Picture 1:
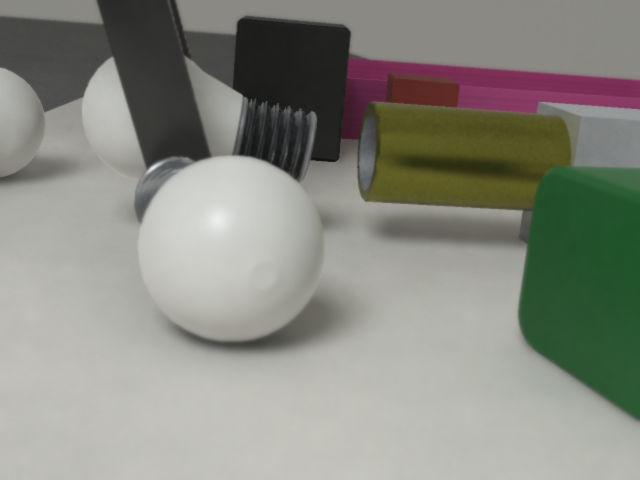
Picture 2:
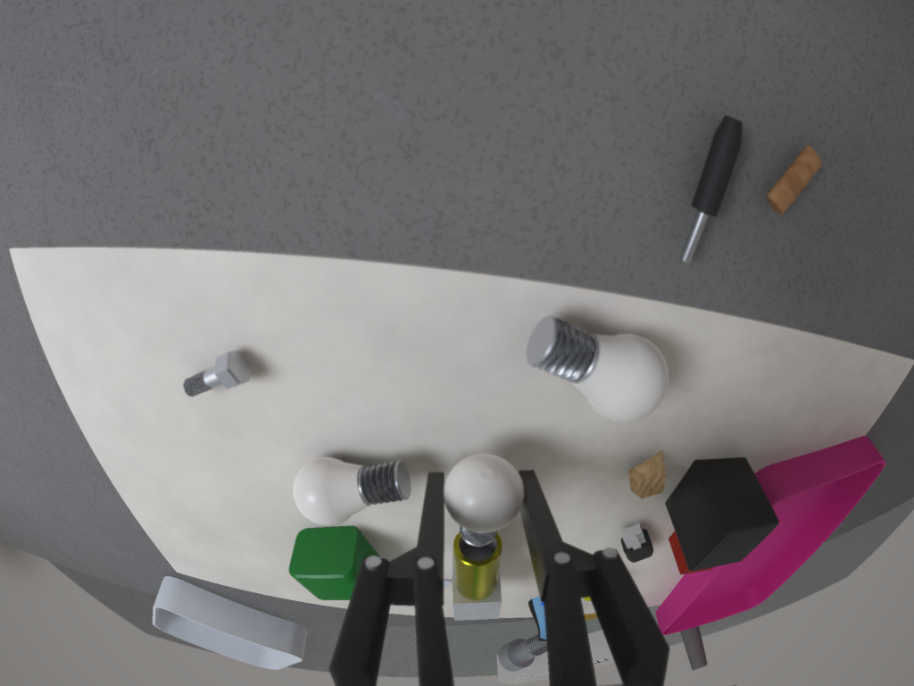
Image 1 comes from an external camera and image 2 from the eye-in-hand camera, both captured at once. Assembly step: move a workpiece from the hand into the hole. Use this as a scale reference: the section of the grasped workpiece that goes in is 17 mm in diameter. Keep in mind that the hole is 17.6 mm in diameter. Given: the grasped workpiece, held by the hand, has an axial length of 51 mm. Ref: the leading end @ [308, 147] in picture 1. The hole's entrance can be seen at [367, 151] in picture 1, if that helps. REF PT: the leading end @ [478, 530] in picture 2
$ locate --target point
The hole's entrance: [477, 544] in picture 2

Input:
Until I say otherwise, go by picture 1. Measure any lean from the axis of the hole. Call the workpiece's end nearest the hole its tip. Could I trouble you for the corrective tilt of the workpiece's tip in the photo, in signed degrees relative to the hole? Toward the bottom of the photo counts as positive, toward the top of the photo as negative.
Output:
-8°
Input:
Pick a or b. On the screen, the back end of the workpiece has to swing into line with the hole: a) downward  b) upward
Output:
a
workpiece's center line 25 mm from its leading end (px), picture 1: [199, 124]
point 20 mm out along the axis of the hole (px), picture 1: [280, 146]
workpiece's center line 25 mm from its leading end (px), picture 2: [482, 505]
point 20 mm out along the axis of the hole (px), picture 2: [478, 522]
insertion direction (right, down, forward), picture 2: [0.04, 0.81, 0.58]
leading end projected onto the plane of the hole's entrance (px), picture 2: [477, 544]
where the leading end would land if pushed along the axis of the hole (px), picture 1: [367, 151]
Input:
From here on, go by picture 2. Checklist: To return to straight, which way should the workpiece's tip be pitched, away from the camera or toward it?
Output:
The tip should be pitched 8° toward the camera.
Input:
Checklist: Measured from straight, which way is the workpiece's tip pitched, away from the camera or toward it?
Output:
The tip is pitched 8° away from the camera.
